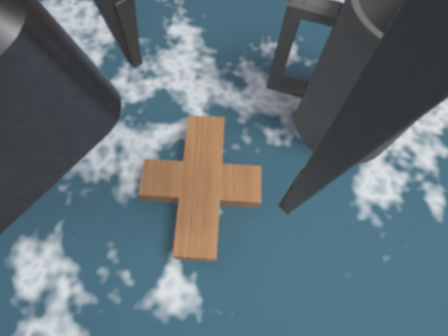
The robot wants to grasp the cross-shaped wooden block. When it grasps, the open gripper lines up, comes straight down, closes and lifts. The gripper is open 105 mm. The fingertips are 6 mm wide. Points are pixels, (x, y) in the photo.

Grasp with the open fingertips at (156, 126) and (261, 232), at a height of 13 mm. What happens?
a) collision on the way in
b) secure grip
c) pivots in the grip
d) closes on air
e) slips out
d
